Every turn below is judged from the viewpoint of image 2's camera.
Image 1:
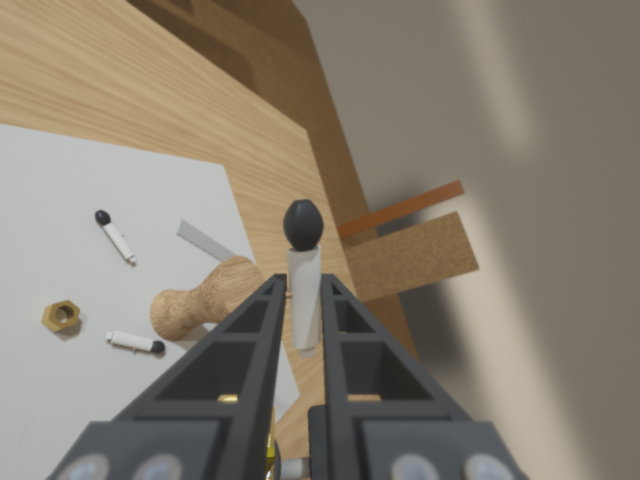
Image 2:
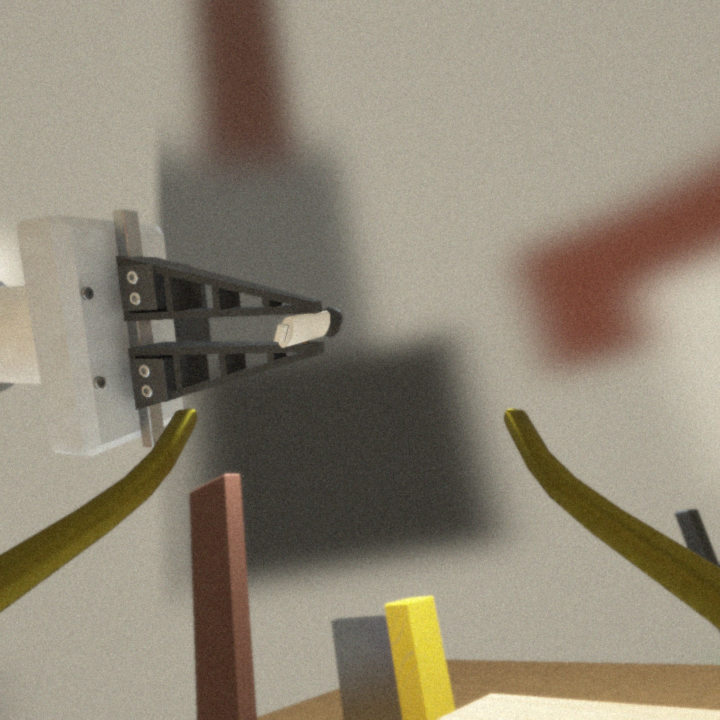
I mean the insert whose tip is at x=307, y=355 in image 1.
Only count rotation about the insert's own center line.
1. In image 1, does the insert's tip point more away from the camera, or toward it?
Away
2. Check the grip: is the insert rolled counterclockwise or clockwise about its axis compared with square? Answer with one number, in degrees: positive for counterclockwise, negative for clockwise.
-20
